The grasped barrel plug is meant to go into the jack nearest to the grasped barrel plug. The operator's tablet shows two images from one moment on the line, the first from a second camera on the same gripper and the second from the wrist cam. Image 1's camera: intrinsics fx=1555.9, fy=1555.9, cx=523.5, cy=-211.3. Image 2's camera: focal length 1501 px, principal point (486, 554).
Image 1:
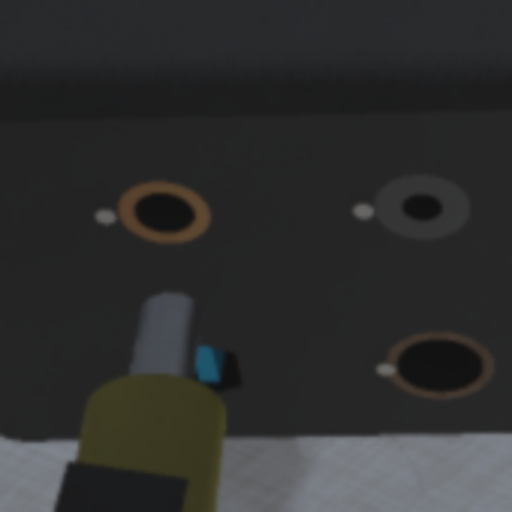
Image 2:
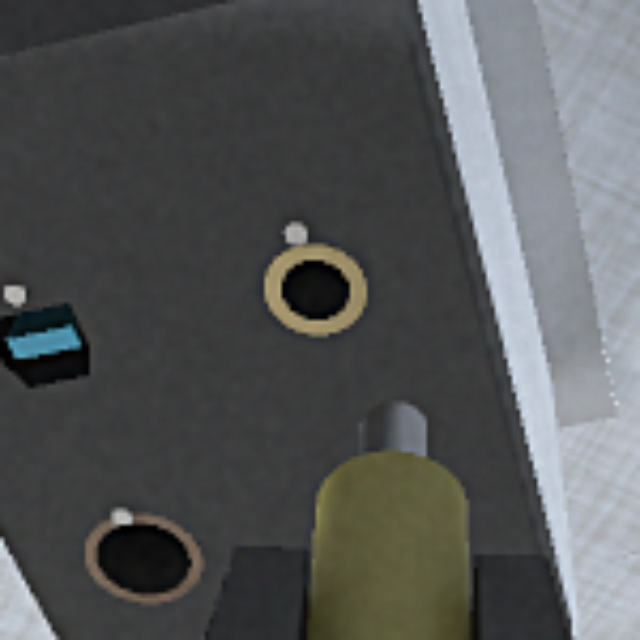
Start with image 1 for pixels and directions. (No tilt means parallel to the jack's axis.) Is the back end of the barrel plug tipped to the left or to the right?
right
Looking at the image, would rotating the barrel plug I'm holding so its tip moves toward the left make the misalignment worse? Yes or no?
Yes
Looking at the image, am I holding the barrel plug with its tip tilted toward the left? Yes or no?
Yes
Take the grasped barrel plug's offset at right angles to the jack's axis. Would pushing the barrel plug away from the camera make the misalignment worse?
No
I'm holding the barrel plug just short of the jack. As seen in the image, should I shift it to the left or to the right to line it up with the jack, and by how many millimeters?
To the left, 2.8 mm
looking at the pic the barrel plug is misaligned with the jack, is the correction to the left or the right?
to the left
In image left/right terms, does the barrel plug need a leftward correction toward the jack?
Yes
